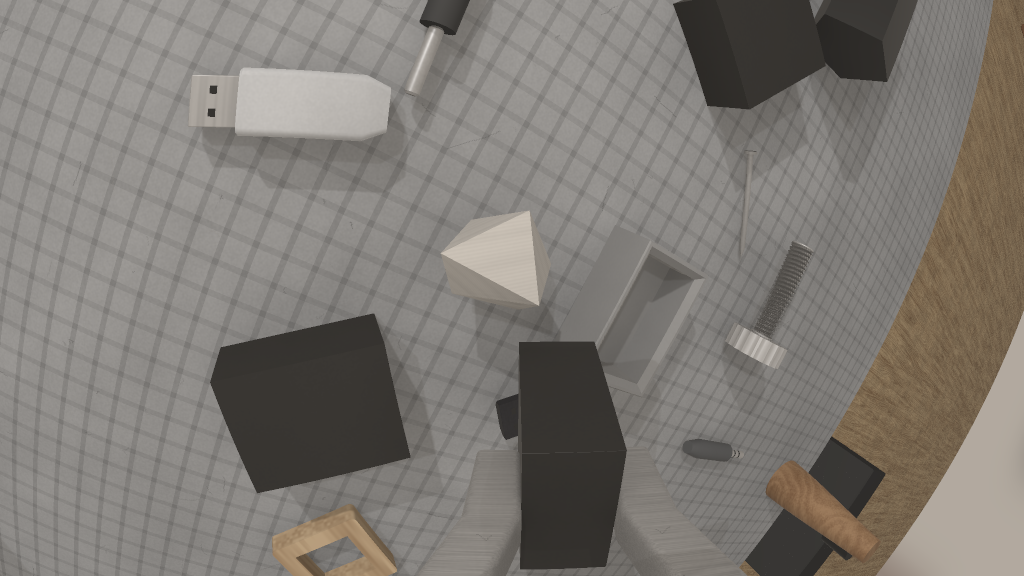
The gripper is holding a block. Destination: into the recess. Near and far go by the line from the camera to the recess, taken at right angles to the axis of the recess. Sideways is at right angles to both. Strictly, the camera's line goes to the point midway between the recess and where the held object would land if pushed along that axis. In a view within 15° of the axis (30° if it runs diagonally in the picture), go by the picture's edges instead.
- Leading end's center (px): [554, 398]
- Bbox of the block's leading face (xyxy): [517, 341, 594, 449]
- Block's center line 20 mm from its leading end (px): [560, 445]
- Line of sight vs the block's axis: 34°
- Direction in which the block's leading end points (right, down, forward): [0.00, -0.36, 0.93]
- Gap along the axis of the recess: 5.0 mm
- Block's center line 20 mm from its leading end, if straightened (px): [589, 439]
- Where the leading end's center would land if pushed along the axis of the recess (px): [546, 390]
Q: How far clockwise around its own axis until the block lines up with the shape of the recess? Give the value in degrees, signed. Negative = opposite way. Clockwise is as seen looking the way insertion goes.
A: 29
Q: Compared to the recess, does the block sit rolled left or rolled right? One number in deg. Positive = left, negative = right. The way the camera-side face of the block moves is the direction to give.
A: 29
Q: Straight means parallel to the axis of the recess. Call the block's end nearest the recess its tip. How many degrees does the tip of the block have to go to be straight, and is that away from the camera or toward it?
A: 14°, toward the camera
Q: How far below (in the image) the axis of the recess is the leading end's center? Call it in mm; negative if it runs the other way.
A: 33.0
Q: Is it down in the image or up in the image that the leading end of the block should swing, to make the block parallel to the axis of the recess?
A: Down
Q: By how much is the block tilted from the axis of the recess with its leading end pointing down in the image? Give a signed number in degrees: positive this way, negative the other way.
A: -16
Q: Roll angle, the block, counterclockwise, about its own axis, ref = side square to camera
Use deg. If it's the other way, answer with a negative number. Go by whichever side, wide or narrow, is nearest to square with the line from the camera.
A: -8
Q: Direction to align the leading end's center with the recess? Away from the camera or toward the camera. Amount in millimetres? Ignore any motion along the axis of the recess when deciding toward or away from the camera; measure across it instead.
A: 12.8 mm away
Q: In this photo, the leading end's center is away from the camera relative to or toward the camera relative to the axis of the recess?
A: Toward
